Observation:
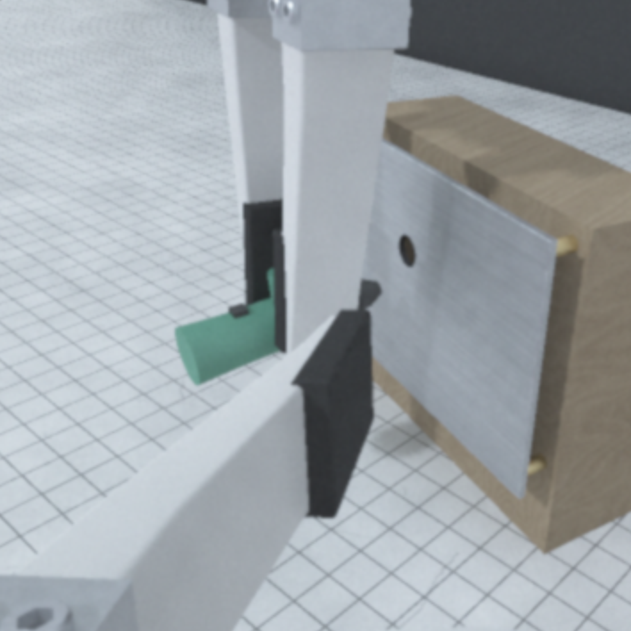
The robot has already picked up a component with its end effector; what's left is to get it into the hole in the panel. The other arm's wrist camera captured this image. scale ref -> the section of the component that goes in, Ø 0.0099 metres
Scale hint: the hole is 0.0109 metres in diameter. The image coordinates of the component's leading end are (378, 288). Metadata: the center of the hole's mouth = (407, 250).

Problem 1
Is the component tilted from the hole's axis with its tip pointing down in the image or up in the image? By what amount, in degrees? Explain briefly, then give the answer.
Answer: Tip at (378, 288)
50 mm back along its center line: (234, 339)
If it were straight, that would be at (231, 323)
The difference has a component of 16.8 px down in the image
At about 3.33 px/mm, that's 16.8 / 3.33 = 5.0 mm
Its rear end leans asin(5.0 / 50) = 6° that way, so its tip points up in the image
Answer: 6 degrees up
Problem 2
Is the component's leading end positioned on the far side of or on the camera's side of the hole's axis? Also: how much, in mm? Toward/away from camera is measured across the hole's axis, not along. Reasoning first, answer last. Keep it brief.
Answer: Tip at (378, 288), hole at (407, 250)
Gap along the axis ≈ 10.7 mm
Pushed straight in, it lands at (406, 281)
Its miss has a component of 7.8 px away from the camera
Scale that way ≈ 1.42 px/mm
Offset = 7.8 / 1.42 = 5.5 mm
Answer: 5.5 mm to the far side
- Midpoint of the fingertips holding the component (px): (299, 324)
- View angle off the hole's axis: 62 degrees
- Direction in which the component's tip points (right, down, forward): [0.81, -0.31, 0.50]
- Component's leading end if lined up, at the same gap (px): (378, 257)
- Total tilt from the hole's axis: 6 degrees
